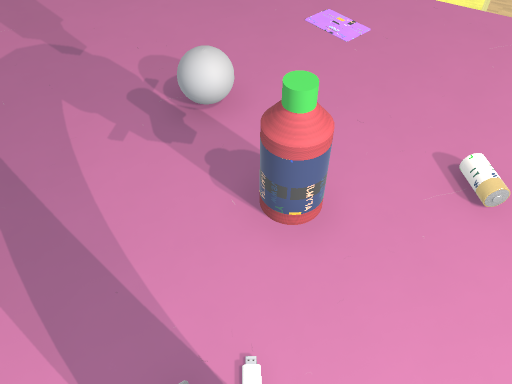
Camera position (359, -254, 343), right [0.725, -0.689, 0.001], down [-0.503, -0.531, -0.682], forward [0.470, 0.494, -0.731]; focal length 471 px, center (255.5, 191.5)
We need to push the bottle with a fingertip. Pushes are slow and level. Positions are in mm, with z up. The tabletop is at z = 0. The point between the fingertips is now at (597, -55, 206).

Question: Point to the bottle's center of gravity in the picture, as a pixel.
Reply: (294, 158)
